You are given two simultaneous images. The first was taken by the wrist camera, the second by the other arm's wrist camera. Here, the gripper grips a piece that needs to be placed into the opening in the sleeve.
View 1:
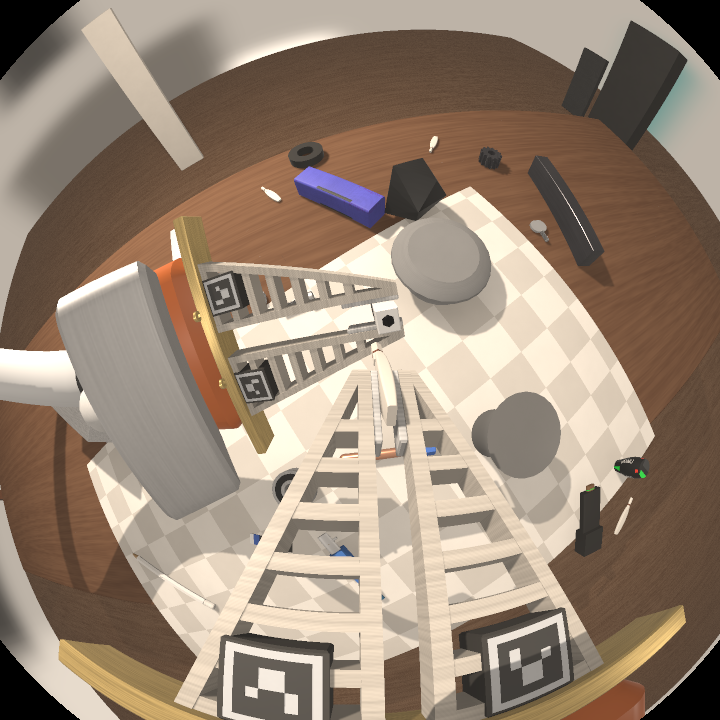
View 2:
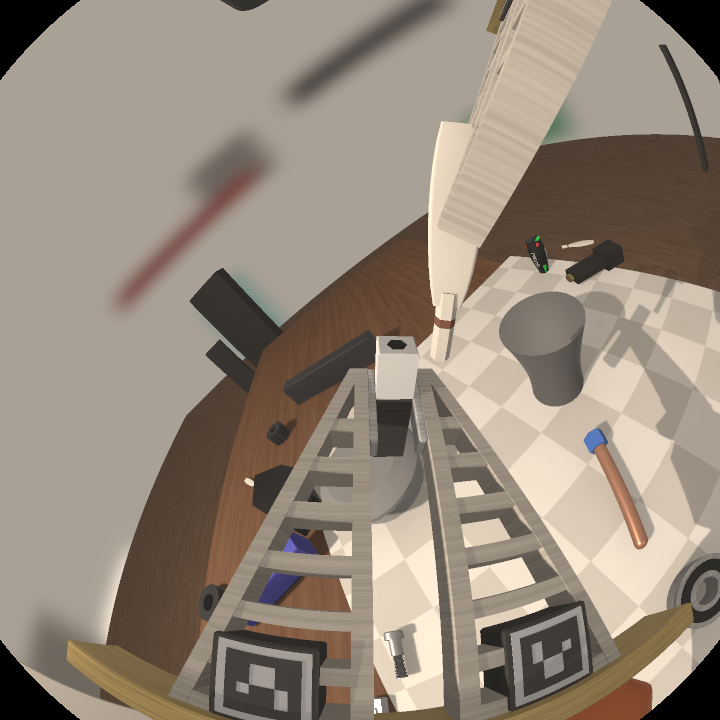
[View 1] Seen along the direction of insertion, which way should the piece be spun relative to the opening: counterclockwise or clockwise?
It should be spun counterclockwise.

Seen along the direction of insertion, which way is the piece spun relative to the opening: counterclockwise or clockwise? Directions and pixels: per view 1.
It's spun clockwise.

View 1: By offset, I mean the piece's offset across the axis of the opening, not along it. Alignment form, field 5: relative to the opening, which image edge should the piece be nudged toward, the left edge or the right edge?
Right edge

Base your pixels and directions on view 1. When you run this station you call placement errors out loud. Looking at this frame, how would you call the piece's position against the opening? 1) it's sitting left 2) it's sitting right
1

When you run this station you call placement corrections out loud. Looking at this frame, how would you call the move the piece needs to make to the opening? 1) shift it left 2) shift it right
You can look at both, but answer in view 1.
2

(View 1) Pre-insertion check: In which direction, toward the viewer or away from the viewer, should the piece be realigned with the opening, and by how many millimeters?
Toward the viewer, 7.6 mm

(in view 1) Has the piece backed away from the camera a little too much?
Yes

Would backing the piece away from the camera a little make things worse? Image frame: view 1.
Yes
